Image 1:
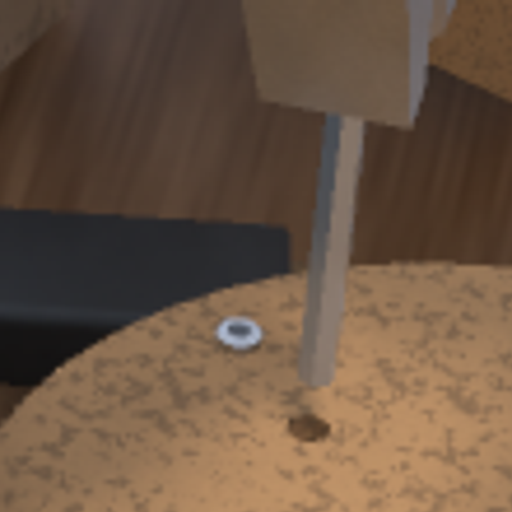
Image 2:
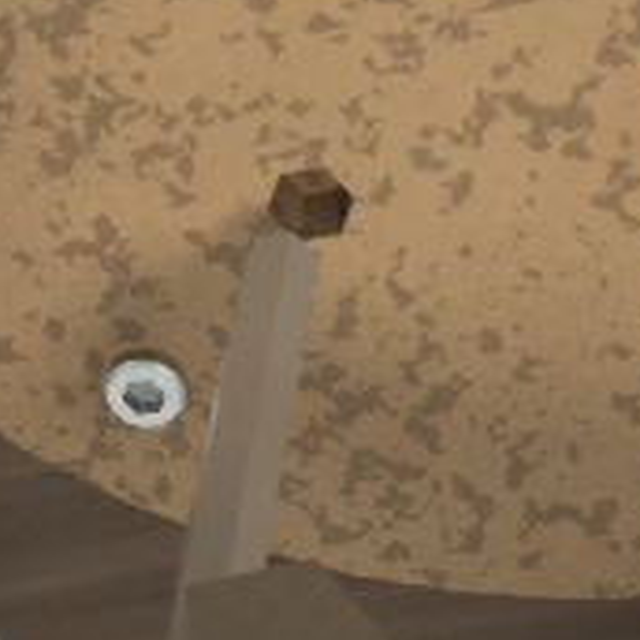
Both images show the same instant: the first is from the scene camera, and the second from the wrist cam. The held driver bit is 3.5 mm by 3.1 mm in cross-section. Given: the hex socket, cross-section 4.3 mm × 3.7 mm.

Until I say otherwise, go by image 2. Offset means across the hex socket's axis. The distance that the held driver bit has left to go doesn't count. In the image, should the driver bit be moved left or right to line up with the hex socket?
Right
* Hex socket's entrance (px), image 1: [308, 428]
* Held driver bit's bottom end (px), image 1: [316, 378]
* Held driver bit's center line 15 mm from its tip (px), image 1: [332, 231]
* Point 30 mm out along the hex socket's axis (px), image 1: [342, 130]
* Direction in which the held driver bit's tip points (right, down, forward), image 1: [-0.07, 0.68, 0.73]
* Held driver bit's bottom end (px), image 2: [280, 260]
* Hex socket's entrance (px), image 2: [310, 204]
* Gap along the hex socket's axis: 4.6 mm
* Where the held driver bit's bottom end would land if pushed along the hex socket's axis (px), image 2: [291, 207]
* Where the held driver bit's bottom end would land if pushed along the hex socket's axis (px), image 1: [311, 422]

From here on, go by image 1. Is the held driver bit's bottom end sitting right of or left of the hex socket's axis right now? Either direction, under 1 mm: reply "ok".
ok
